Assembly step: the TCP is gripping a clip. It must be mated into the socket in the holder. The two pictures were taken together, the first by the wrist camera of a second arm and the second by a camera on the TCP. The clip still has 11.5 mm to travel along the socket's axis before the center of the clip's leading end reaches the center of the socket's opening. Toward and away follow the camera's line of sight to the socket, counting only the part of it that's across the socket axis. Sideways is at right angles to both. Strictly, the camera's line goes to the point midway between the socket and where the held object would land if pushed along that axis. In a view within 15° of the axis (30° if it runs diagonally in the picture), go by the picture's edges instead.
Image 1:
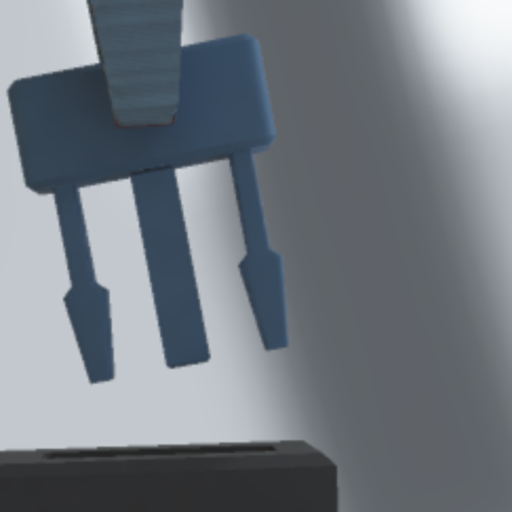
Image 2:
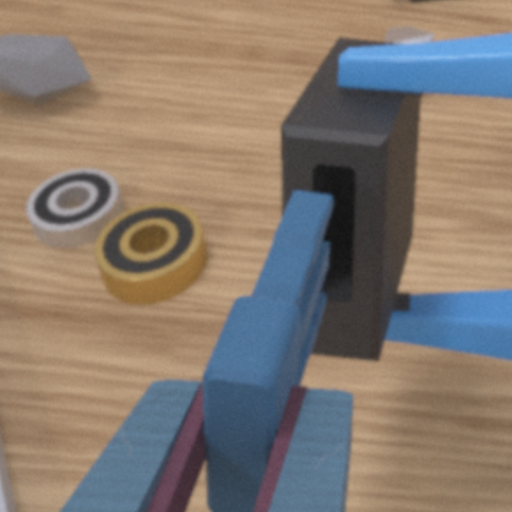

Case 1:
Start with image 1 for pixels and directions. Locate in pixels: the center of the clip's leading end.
[189, 364]
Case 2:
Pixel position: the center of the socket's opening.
[159, 451]
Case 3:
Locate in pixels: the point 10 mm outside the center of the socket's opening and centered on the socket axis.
[156, 376]
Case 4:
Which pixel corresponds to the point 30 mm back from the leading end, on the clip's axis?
[147, 143]
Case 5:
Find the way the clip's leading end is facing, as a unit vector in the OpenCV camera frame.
[0.19, 0.98, 0.04]
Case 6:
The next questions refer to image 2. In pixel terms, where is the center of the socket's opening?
[333, 235]
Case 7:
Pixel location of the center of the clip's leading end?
[310, 249]
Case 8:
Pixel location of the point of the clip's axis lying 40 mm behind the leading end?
[239, 450]
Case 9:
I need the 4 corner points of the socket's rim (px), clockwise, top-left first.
[312, 163], [356, 167], [352, 303], [311, 299]
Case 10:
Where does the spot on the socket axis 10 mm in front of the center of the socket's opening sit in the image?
[320, 266]
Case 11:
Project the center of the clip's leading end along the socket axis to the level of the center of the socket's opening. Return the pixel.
[326, 215]
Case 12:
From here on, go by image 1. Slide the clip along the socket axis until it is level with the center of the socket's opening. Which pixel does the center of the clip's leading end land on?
[192, 449]
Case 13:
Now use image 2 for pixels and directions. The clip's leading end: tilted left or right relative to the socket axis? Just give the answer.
Left
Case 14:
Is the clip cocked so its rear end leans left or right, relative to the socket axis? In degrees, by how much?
Right, 4 deg
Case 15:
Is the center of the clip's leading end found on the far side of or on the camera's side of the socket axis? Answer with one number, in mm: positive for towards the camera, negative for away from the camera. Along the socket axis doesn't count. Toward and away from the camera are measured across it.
3.8
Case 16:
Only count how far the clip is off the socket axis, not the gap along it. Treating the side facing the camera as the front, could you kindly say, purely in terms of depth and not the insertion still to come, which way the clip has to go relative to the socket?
Toward the back
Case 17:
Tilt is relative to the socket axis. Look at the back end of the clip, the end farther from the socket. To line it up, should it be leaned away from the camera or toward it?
Toward it
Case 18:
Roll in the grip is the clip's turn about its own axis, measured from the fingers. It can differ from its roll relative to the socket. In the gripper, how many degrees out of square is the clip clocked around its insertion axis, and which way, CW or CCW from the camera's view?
4° CW
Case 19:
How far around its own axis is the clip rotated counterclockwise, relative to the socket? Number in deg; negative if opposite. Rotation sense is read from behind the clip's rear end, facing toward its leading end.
-4
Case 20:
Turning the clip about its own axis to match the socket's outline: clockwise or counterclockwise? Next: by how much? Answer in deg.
Counterclockwise, 4 deg
